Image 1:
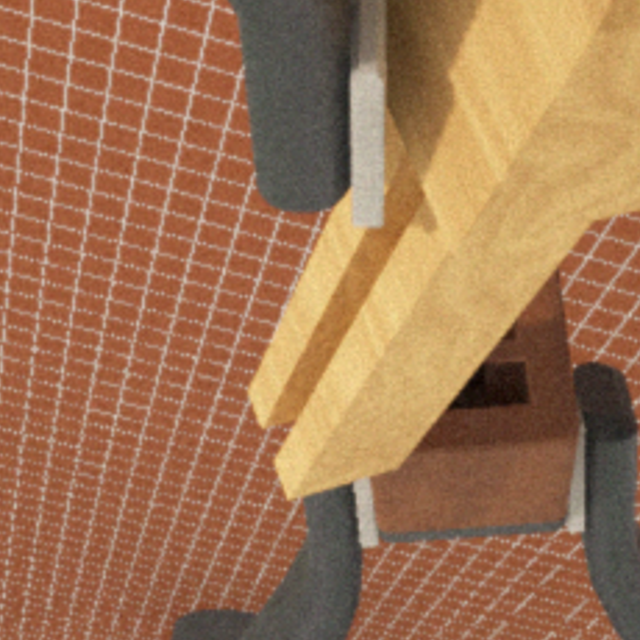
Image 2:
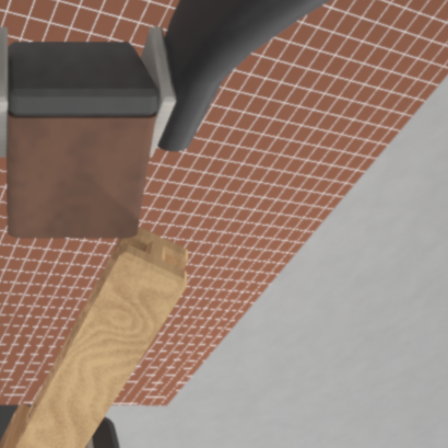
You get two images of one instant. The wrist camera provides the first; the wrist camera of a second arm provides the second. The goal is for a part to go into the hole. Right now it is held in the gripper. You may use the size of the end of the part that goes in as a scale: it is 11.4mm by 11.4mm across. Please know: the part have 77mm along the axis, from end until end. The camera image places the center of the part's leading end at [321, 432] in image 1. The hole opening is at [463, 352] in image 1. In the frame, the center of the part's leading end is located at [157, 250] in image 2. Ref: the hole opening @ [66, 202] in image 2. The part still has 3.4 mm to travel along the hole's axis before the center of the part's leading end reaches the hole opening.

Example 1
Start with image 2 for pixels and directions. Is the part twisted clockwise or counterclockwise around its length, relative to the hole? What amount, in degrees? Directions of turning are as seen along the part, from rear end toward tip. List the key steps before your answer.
Across its tip, its midline runs from [129, 237] to [185, 263]
Matched to the hole, that would run from [130, 242] to [183, 257]
So it's rolled about 19° counterclockwise
So: counterclockwise, 19°
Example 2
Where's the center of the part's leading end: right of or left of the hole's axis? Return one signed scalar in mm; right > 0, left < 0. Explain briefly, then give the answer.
Tip at [157, 250], hole at [66, 202]
Gap along the axis ≈ 3.4 mm
Pushed straight in, it lands at [160, 233]
Its miss has a component of 96.8 px right
Scale that way ≈ 5.97 px/mm
Offset = 96.8 / 5.97 = 16.2 mm
So: +16.2
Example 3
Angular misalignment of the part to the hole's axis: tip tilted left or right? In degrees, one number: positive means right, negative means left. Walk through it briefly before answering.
Tip at [157, 250]
50 mm back along its center line: [51, 434]
If it were straight, that would be at [122, 431]
The difference has a component of 71.1 px left
At about 4.82 px/mm, that's 71.1 / 4.82 = 14.8 mm
Its rear end leans asin(14.8 / 50) = 17° that way, so its tip points right
So: +17
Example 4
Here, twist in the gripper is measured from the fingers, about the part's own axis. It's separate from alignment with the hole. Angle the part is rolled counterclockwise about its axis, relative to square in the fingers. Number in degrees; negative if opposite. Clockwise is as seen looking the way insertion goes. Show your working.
Across its tip, its midline runs from [129, 237] to [185, 263]
Square in the fingers, that would run from [130, 243] to [183, 256]
So it's rolled about 22° counterclockwise
So: +22
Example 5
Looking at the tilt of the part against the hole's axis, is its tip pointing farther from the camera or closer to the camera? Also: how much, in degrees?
farther, 7°
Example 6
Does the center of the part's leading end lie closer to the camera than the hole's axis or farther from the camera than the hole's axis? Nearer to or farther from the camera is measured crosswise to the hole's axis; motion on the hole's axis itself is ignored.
closer
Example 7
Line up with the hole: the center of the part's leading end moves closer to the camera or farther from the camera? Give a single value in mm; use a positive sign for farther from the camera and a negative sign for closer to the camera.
+5.6
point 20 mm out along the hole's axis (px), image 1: [462, 250]
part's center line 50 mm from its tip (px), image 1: [492, 157]
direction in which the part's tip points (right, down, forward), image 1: [-0.26, 0.44, 0.86]
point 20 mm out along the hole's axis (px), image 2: [60, 286]
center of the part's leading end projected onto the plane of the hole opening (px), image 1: [324, 446]
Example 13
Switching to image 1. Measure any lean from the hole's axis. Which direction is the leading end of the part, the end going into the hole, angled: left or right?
left
